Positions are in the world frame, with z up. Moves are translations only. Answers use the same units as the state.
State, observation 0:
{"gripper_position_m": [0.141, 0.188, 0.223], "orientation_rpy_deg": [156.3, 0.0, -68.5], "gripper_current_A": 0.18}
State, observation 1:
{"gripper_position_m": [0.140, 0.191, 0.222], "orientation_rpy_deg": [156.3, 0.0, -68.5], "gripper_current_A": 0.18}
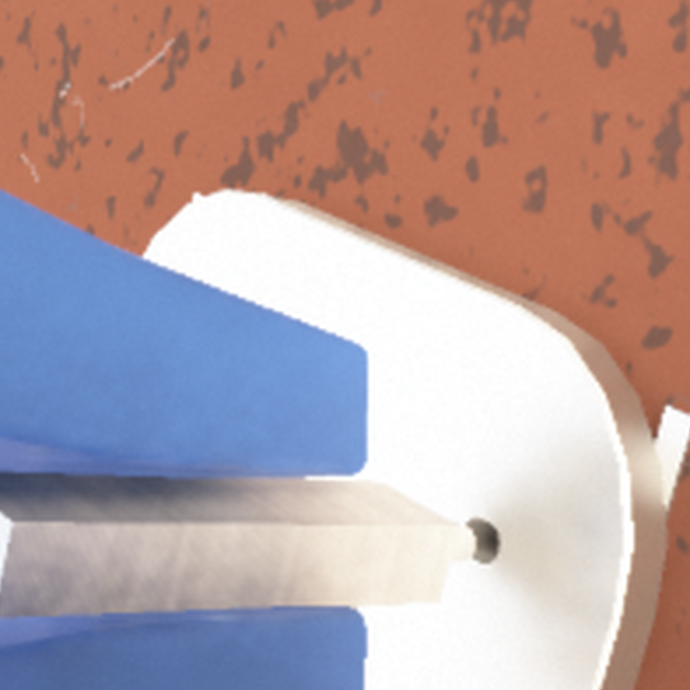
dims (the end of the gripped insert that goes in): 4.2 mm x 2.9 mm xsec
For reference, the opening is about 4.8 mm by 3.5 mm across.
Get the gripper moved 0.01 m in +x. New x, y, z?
[0.150, 0.191, 0.222]
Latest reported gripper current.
0.18 A
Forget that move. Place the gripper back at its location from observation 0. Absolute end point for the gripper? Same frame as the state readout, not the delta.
[0.141, 0.188, 0.223]
